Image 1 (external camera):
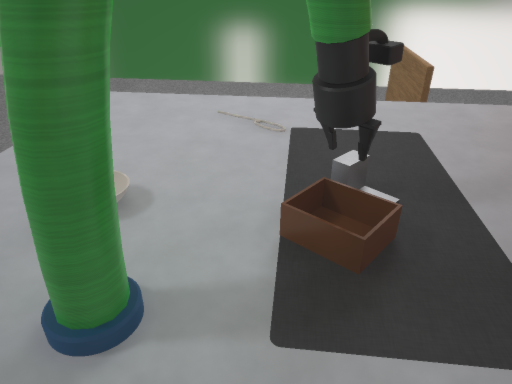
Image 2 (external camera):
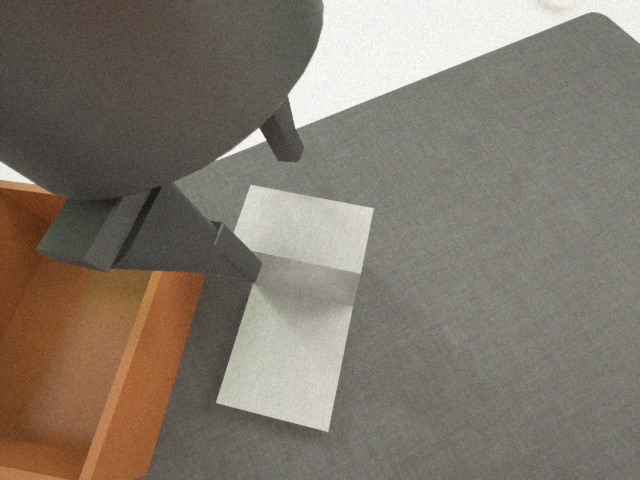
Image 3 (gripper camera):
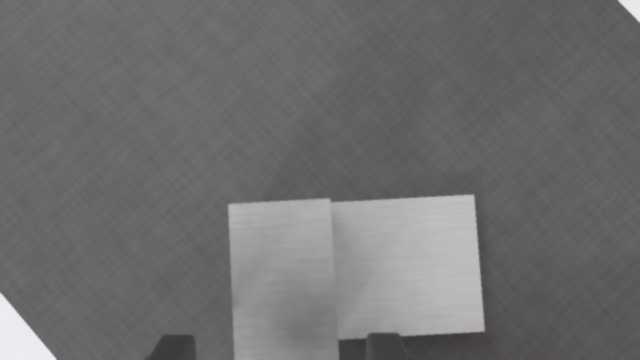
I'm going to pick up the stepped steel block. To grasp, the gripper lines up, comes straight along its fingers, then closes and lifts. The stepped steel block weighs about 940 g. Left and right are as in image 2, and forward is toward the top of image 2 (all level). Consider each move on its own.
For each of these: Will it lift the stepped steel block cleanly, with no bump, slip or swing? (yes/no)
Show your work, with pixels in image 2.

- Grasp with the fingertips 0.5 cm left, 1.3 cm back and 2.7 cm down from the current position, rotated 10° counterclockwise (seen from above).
Open fingertips: (258, 314) and (274, 220)
Their height above the table: 4.3 cm
Way in: a finger hits the stepped steel block at (251, 185).
Answer: no

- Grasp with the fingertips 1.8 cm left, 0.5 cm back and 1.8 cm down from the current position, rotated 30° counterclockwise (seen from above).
Open fingertips: (225, 196) and (241, 287)
Their height above the table: 5.3 cm
Way in: clear.
The fingers overlap it by 0.7 cm from their tips.
They meet a corner or a slope.
That's too steep for friction to hold.
Answer: no

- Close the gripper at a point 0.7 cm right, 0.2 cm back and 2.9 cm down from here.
Open fingertips: (281, 288) and (309, 202)
Their height above the table: 4.2 cm
Way in: clear.
The fingers overlap it by 2.1 cm from their tips.
Width at the pads: 2.8 cm
Once gripped, the pads press on it head-on.
Weight: about 940 g
Center of mass: (302, 279)
The pads can hold that.
Answer: yes

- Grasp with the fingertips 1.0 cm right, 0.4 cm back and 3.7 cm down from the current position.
Open fingertips: (288, 298) and (315, 215)
Their height above the table: 3.4 cm
Way in: clear.
The fingers overlap it by 2.9 cm from their tips.
Width at the pads: 2.9 cm
Once gripped, the pads press on it head-on.
Weight: about 940 g
Center of mass: (302, 279)
The pads can hold that.
Answer: yes

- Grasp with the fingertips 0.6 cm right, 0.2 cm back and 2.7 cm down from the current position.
Open fingertips: (278, 286) and (307, 200)
Their height above the table: 4.3 cm
Way in: clear.
The fingers overlap it by 1.9 cm from their tips.
Width at the pads: 2.8 cm
Once gripped, the pads press on it head-on.
Weight: about 940 g
Center of mass: (302, 279)
The pads can hold that.
Answer: yes
